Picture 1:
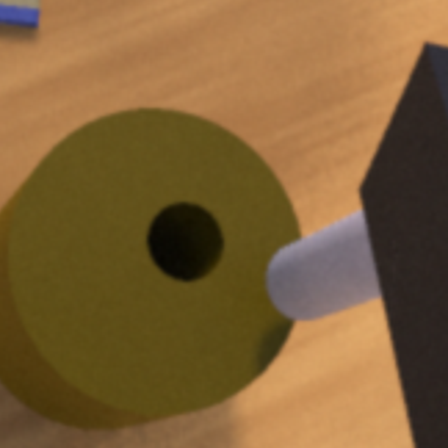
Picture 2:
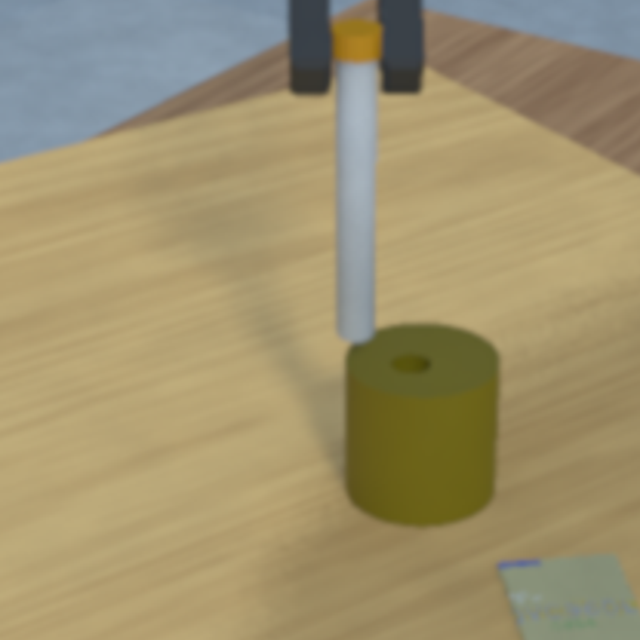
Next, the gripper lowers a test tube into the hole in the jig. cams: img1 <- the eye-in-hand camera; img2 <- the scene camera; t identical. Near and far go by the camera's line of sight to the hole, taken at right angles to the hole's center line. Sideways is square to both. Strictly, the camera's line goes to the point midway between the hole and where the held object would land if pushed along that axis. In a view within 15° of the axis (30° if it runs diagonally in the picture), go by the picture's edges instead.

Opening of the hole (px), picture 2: (411,364)
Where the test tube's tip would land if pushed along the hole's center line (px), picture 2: (355,357)
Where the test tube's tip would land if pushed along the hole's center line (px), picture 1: (284,290)
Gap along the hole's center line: 6.7 mm
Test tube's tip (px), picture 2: (355,334)
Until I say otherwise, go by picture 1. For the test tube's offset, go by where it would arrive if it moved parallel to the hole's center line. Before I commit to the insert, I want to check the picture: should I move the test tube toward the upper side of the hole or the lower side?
Move it toward the upper side in the picture.
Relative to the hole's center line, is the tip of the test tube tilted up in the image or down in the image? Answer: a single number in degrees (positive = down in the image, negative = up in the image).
0
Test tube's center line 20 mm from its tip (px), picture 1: (356,259)
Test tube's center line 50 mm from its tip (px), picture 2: (356,152)
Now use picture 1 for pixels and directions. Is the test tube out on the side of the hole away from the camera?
Yes
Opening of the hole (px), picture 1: (185,241)
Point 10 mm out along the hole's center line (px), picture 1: (205,228)
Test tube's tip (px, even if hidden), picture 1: (300,283)
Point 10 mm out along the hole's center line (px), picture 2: (411,329)
